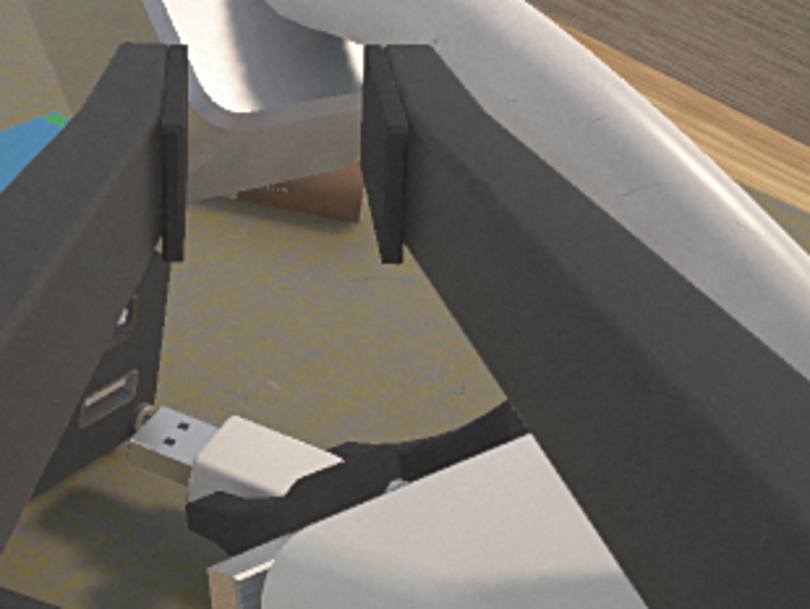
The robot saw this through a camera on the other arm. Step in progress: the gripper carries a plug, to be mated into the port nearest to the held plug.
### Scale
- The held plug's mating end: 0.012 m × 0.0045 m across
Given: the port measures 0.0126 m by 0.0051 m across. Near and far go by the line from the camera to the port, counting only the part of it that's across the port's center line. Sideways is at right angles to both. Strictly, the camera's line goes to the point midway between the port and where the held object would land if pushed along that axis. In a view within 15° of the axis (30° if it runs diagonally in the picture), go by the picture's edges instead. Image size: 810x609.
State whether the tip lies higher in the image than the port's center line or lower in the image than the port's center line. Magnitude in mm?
1.6 mm lower
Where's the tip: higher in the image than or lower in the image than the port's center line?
Lower
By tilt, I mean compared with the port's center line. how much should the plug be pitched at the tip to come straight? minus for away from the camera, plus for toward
-12°
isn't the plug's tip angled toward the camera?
yes
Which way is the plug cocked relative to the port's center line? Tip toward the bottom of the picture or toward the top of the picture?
Down
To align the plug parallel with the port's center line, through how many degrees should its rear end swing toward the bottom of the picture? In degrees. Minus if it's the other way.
9
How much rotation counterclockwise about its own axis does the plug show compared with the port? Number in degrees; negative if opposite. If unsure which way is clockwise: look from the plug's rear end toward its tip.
-3
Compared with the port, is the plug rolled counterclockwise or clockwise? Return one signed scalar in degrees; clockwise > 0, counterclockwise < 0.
3
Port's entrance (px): (108, 398)
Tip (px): (143, 432)
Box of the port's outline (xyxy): [81, 371, 135, 426]
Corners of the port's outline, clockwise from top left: (83, 401), (135, 371), (132, 396), (81, 426)
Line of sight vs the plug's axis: 72°
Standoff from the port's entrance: 9.2 mm
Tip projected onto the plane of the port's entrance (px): (103, 407)
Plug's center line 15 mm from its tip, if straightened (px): (213, 476)
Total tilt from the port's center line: 15°
